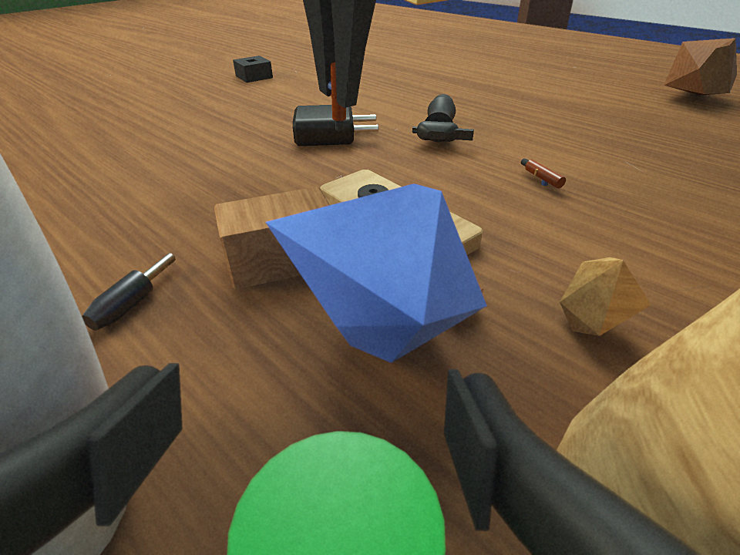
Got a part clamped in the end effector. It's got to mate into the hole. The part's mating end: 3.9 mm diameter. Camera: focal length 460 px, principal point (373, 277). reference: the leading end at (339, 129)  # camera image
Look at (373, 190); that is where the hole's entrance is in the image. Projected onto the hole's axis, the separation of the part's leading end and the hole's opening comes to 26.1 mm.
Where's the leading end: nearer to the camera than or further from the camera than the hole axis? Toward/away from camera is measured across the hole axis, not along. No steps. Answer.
further
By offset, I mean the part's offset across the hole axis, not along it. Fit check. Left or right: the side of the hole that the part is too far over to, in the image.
Left
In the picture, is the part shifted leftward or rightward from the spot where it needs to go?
It's shifted leftward.
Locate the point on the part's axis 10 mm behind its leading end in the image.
(339, 109)
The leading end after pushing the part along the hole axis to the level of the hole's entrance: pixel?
(342, 178)
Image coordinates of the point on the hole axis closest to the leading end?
(372, 140)
